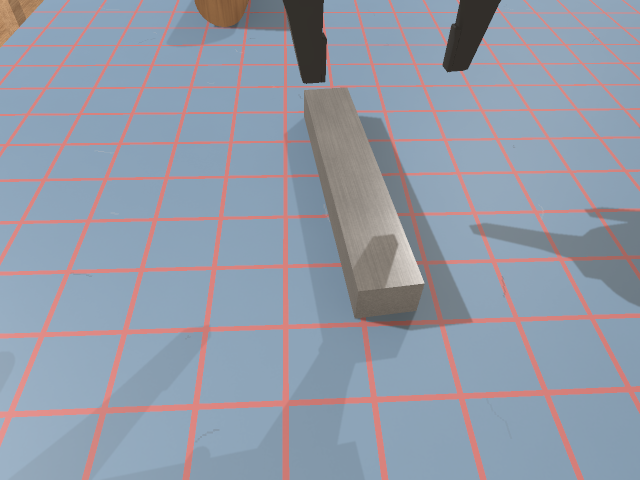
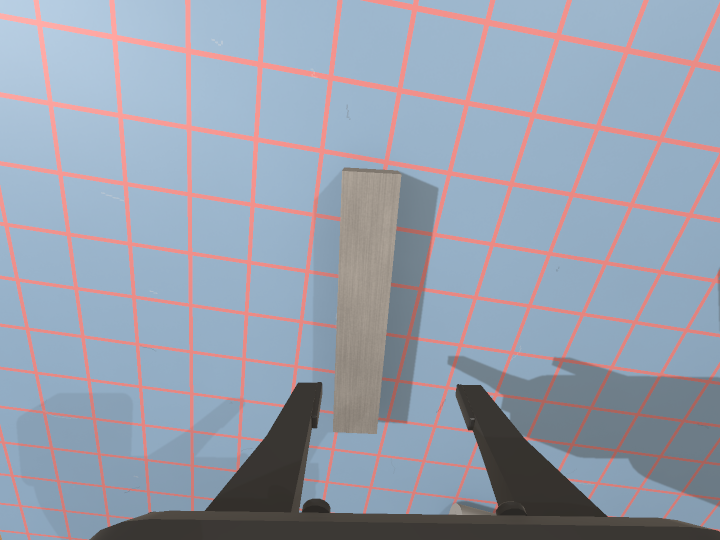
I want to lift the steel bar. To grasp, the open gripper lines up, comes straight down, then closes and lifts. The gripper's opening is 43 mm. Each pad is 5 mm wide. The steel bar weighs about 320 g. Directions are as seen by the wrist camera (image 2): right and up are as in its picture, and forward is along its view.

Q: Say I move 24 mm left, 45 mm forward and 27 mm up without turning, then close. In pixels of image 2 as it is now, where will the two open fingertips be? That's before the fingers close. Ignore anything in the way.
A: (281, 294) and (376, 296)

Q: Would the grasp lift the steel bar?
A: No.

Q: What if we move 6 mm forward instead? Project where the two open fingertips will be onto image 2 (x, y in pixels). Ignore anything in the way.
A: (324, 381) and (451, 383)
